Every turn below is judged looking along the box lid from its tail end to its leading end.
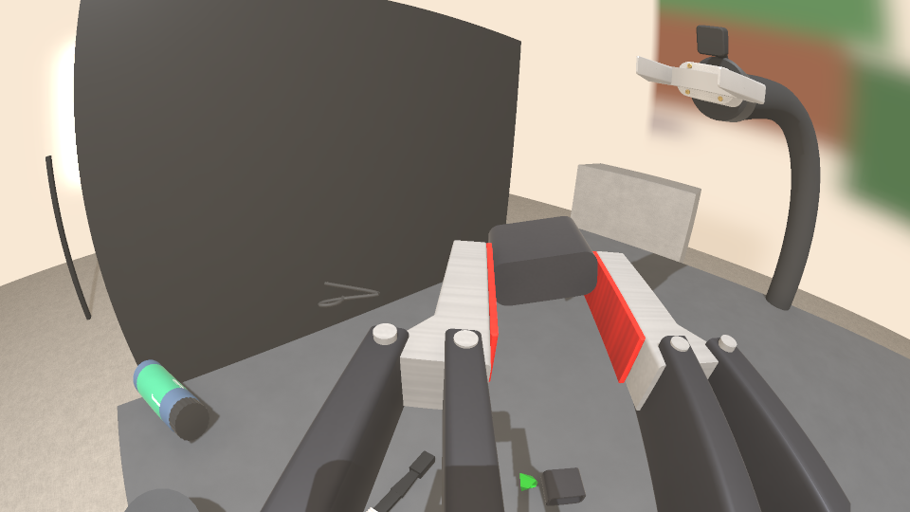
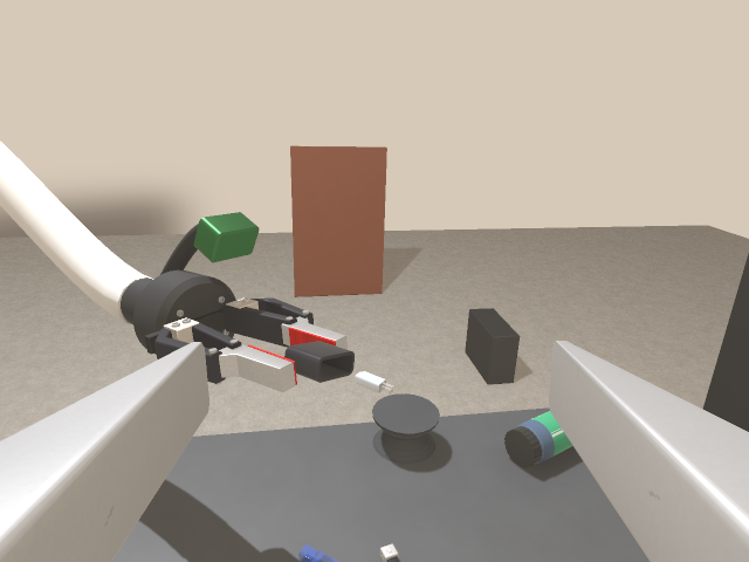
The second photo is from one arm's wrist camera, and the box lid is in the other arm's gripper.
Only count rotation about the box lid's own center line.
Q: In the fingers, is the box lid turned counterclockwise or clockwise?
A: counterclockwise
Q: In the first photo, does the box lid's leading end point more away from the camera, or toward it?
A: away
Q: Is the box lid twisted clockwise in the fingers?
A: no
